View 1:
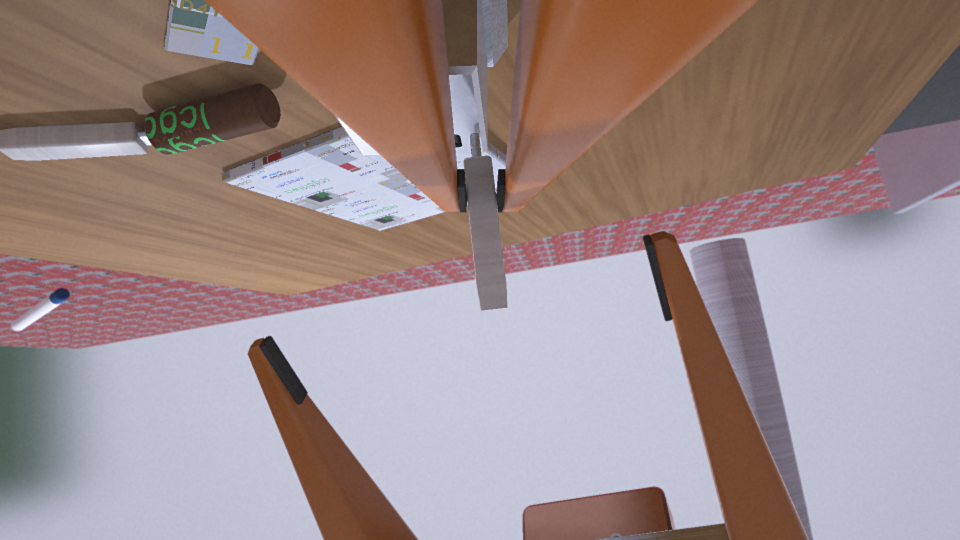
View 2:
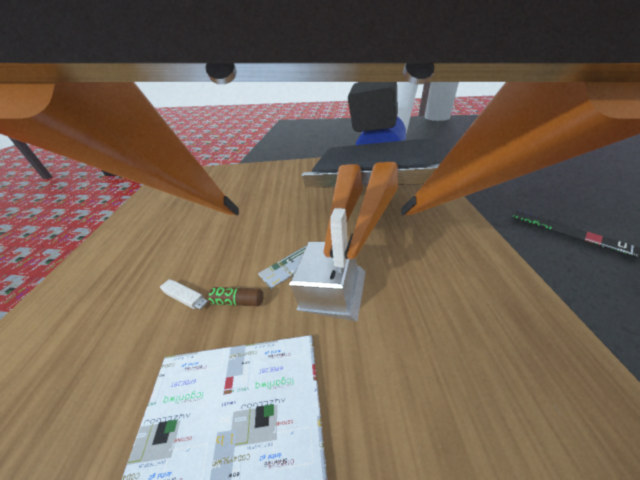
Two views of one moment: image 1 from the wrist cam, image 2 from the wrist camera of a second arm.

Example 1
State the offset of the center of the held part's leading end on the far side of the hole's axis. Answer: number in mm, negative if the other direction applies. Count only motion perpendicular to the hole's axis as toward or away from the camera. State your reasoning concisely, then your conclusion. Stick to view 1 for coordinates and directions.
View 1: tip at (474, 138), hole at (455, 141)
View 2: tip at (341, 268), hole at (332, 274)
Let g be the gap along the axis, d the offset away from view 1's camera, and s the offset to the right in view 1
s ≈ 5.1 mm
In view 1 it looks -0.7 mm out along the axis: 0.92 g + 0.4 d - 0.01 s = -0.7
In view 2 it looks 2.5 mm out along the axis: 0.7 g - 0.63 d - 0.33 s = 2.5
Solving: g = 1.5 mm, d = -5.0 mm
Answer: -5.0
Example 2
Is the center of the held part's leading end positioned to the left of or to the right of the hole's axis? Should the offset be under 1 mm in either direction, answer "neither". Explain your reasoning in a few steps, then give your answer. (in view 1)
Tip at (474, 138), hole at (455, 141)
Gap along the axis ≈ 1.5 mm
Pushed straight in, it lands at (474, 133)
Its miss has a component of 18.8 px to the right
Scale that way ≈ 3.67 px/mm
Offset = 18.8 / 3.67 = 5.1 mm
Answer: Right
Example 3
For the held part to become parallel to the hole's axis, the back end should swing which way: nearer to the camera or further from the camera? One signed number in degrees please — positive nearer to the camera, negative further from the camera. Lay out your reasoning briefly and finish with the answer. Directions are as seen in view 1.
If it were straight, the held part would be seen about 66° from end-on
It's seen about 67° from end-on
Its back end leans 67 - 66 = 1° further from the camera, so its tip points nearer to the camera
Answer: 1
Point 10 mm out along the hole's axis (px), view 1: (455, 175)
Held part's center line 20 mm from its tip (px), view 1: (482, 210)
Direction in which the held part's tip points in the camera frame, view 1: [-0.11, -0.98, 0.18]
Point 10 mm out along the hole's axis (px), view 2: (330, 264)
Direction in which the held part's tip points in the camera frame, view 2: [0.10, 0.76, 0.65]
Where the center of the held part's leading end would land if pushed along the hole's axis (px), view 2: (342, 270)
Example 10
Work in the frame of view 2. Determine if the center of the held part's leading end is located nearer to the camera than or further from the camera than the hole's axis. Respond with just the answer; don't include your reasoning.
Further
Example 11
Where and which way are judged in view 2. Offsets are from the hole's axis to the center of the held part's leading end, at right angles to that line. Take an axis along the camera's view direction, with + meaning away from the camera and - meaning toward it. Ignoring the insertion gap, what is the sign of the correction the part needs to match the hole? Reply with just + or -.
-
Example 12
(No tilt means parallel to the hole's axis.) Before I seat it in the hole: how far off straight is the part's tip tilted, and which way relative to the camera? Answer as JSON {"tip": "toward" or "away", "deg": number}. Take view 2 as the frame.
{"tip": "away", "deg": 3}
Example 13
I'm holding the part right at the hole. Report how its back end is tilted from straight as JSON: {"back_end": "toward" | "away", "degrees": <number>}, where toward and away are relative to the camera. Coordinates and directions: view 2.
{"back_end": "toward", "degrees": 3}
